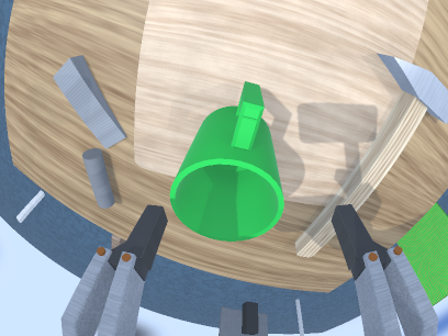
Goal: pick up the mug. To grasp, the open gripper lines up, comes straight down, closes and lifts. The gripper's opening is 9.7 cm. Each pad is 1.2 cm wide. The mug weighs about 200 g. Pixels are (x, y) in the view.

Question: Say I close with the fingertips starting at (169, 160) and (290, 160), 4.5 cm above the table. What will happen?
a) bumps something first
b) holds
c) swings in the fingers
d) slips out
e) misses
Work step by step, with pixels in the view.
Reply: Way in: clear.
The fingers overlap it by 4.5 cm from their tips.
Width at the pads: 7.1 cm
Once gripped, the pads press on it head-on.
Weight: about 200 g
Center of mass: (233, 156), 0.1 cm horizontally from the middle of where it's gripped
The pads can hold that.
Answer: b
